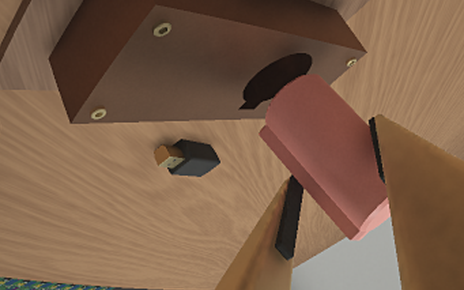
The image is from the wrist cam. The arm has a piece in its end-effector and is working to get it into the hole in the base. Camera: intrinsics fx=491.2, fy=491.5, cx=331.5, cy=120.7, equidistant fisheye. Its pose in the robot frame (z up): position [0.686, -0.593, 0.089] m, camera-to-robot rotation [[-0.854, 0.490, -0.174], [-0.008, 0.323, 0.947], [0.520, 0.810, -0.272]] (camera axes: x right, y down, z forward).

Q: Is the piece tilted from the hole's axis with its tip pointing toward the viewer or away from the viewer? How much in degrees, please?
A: away, 6°

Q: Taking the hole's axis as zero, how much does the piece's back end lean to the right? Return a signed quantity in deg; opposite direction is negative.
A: 10

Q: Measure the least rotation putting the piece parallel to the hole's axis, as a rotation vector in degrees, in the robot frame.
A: [-7, 9, 0]

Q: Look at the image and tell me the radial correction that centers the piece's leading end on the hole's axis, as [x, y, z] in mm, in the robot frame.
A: [0.6, -1.0, 0.0]

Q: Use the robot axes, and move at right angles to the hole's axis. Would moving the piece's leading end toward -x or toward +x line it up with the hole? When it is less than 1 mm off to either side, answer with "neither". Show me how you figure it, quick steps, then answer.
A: Move to the right ≈ -0.5 mm, along [-0.99, -0.13, 0.00]
Move away from the viewer ≈ -1.1 mm, along [-0.13, 0.99, 0.00]
x: -0.5 × -0.99 + -1.1 × -0.13 = 0.6 mm
=> neither

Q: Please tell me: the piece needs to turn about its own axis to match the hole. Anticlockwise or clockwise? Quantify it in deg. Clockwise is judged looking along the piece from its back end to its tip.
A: anticlockwise, 14°

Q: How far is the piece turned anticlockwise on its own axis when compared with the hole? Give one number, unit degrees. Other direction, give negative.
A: -14

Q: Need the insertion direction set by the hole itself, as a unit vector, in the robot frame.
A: [0.00, 0.00, -1.00]

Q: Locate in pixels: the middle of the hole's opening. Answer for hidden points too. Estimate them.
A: [278, 78]

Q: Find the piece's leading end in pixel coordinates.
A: [292, 99]

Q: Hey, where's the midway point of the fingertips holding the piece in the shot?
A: [335, 152]

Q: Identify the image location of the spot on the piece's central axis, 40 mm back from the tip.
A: [376, 189]

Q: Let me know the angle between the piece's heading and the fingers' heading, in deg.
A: 58°

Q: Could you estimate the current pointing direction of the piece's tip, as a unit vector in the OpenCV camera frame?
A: [-0.64, -0.68, 0.35]

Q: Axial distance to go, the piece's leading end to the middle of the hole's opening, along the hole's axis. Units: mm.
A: 8.2 mm

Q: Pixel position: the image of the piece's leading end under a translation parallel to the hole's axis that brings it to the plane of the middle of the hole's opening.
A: [279, 79]

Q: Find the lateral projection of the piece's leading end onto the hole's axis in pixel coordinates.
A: [290, 99]

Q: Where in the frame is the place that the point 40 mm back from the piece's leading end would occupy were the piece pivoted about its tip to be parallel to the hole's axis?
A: [358, 205]
